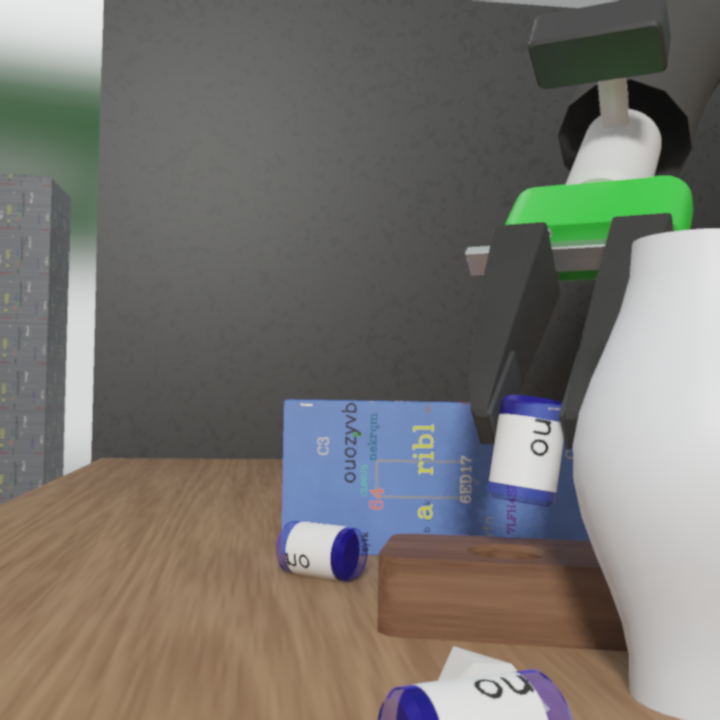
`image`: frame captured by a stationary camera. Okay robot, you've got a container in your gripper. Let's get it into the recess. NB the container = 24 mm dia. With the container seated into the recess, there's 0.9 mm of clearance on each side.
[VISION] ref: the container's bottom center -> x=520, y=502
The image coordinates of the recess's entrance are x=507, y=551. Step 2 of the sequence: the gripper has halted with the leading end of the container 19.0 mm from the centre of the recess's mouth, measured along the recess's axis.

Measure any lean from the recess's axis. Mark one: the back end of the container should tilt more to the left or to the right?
left

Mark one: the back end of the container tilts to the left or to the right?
right

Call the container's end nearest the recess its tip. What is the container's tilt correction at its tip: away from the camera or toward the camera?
The tip needs 6.2° away from the camera.

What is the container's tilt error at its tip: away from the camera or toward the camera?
The tip is off by 6.2° toward the camera.

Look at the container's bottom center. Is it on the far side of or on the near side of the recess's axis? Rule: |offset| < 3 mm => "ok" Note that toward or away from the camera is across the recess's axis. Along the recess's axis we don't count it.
near side

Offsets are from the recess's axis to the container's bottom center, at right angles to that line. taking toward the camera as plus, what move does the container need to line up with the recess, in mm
-6 mm
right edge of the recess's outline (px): x=543, y=553
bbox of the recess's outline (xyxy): [472, 545, 543, 558]
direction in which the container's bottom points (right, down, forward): [-0.17, 0.98, -0.11]
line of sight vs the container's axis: 89.2°
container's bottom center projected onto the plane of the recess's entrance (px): x=519, y=555
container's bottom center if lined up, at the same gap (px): x=508, y=499
